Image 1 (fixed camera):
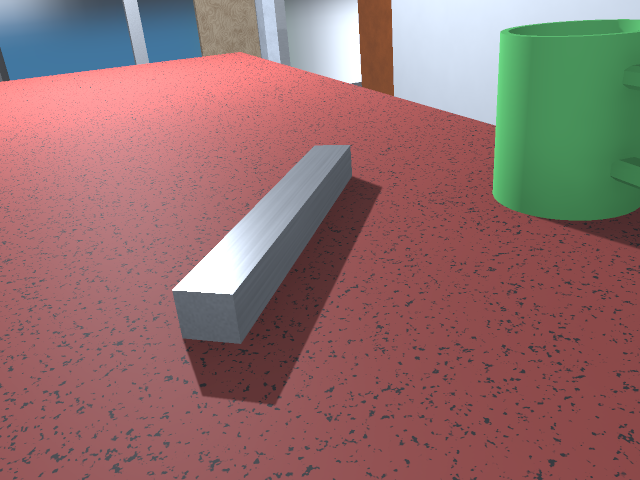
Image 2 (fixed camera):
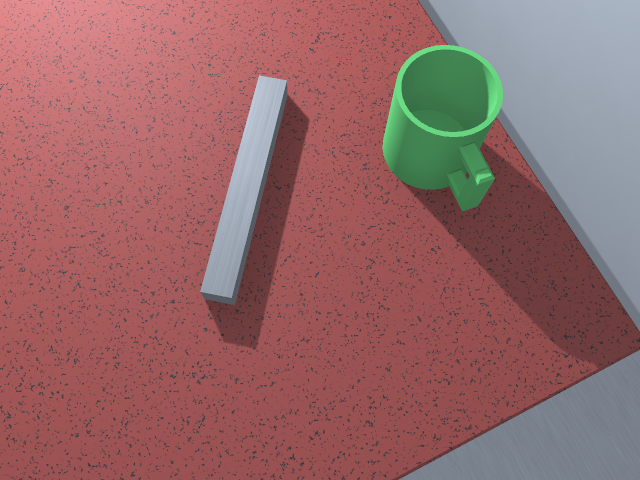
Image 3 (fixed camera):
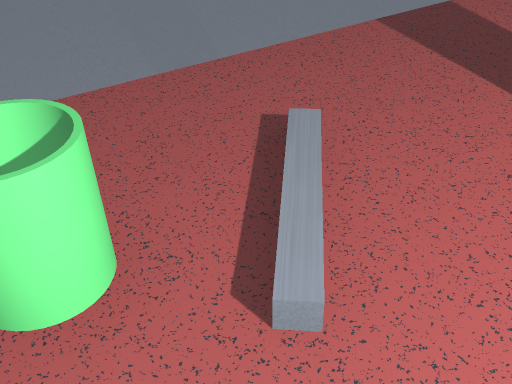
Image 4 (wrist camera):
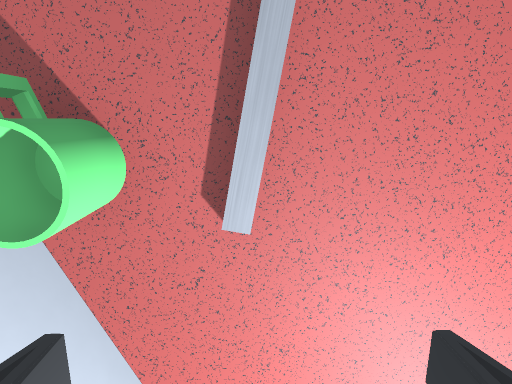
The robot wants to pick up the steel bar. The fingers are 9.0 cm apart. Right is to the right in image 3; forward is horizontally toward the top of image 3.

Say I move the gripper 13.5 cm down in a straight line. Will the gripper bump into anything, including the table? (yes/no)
no
